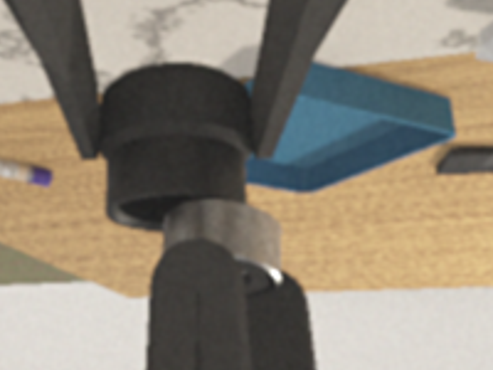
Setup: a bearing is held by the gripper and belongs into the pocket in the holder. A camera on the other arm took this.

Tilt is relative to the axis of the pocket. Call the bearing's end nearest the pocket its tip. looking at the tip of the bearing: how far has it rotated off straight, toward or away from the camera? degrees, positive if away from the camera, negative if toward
+8.6°
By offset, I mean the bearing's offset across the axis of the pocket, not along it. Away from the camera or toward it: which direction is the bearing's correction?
Away from the camera.
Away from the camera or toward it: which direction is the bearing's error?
Toward the camera.
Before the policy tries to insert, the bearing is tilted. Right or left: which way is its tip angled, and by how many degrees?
Right, 6.1 degrees
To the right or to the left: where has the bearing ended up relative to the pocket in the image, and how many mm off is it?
To the right, 8 mm
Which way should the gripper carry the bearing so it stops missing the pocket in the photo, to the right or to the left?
It should carry it to the left.
